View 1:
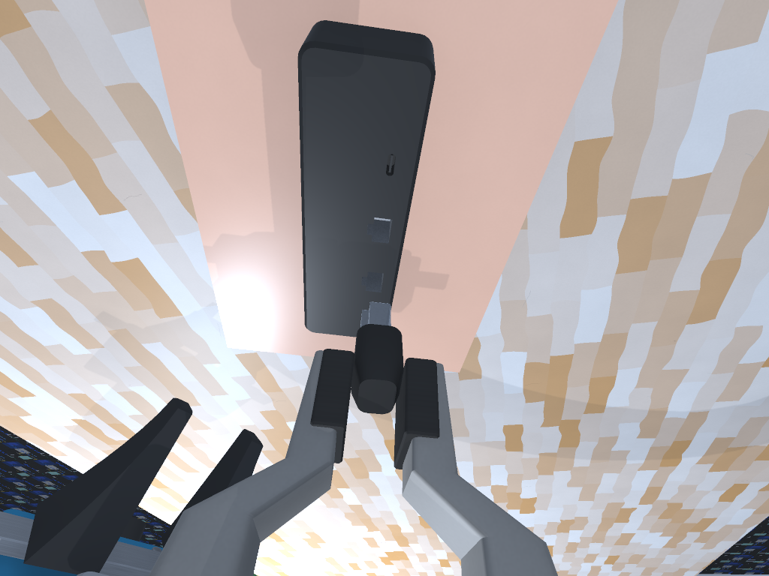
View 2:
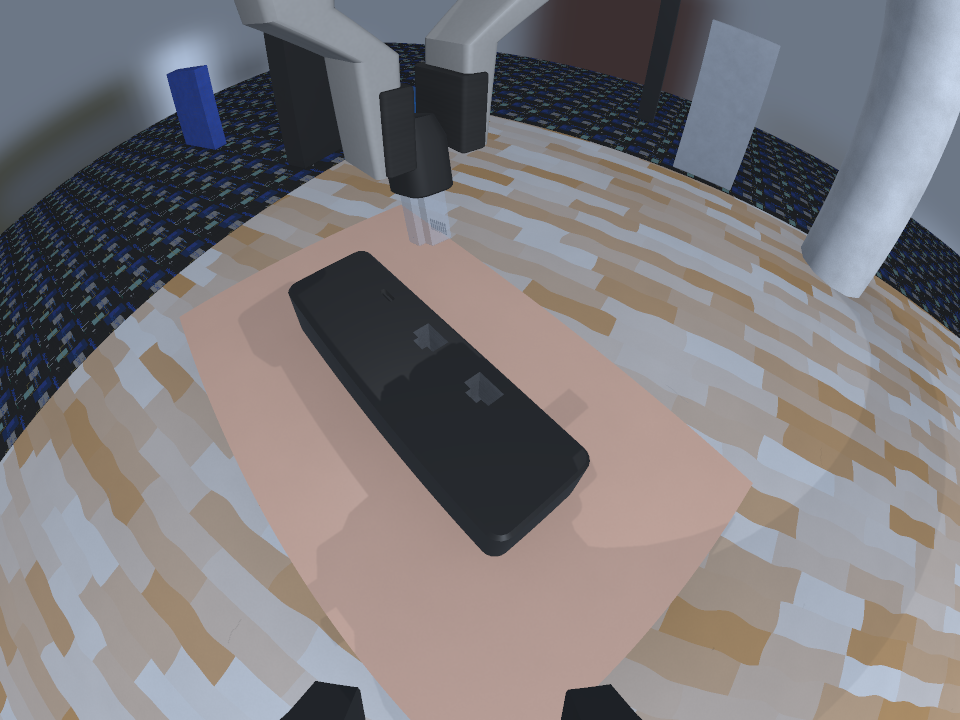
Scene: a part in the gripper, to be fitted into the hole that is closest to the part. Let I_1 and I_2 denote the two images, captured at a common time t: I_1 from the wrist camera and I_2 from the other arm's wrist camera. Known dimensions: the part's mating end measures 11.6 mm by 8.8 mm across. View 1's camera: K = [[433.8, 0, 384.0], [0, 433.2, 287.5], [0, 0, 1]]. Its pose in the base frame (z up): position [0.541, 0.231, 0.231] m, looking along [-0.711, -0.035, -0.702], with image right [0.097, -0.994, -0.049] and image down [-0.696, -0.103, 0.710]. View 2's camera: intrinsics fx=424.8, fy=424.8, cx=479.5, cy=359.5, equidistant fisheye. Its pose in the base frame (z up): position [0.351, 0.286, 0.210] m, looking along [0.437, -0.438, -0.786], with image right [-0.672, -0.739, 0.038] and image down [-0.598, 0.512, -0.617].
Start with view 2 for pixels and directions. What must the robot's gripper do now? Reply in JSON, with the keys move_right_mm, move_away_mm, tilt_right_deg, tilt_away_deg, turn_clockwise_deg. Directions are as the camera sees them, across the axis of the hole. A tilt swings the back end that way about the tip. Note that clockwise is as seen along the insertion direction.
{"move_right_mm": -1.9, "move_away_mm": 0.3, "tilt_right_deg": 7, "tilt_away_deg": -12, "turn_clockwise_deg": 0}
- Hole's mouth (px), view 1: [381, 230]
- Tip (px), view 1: [378, 316]
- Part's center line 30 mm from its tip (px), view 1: [376, 382]
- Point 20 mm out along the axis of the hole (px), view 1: [378, 264]
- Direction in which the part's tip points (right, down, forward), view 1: [0.00, -0.53, 0.85]
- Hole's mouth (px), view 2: [430, 337]
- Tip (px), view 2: [430, 237]
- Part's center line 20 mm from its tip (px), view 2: [418, 171]
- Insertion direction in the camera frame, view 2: [-0.04, 0.62, 0.79]
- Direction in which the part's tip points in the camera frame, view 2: [0.11, 0.75, 0.65]
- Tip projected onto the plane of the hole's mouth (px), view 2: [435, 337]
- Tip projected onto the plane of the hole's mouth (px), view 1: [384, 233]
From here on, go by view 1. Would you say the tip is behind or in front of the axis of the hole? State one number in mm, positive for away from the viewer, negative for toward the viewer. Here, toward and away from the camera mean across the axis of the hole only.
1.3
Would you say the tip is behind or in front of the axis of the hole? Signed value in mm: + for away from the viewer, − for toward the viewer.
1.3
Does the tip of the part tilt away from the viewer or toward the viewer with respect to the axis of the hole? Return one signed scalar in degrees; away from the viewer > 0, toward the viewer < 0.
13.8
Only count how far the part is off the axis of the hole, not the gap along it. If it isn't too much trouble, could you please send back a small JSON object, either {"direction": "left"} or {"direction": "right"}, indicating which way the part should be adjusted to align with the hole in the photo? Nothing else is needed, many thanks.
{"direction": "left"}
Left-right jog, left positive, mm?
1.3 mm
